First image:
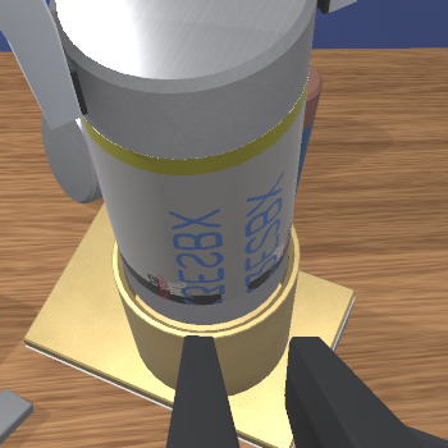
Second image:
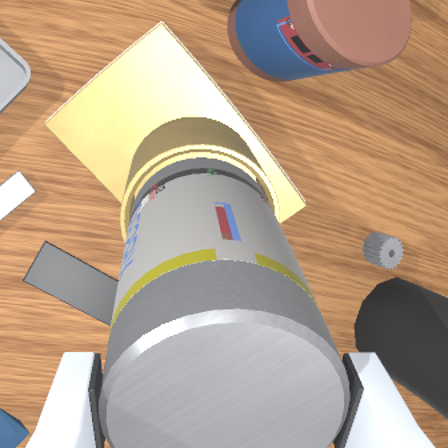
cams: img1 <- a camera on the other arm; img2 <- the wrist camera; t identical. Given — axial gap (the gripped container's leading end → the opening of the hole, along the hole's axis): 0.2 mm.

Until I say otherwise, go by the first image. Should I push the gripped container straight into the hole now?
Yes. It's lined up and straight, so push it straight in.
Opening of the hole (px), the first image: (204, 252)
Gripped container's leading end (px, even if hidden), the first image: (205, 252)
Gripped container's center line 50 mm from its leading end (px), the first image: (198, 173)
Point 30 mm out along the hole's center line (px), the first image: (200, 208)
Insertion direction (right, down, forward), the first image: [0.11, 0.44, 0.89]
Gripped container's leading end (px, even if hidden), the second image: (200, 223)
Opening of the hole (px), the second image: (200, 222)
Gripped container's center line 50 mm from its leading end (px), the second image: (208, 276)
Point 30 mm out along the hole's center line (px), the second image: (204, 251)
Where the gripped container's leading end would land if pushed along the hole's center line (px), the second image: (200, 223)
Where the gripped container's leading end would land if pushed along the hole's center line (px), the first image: (205, 253)
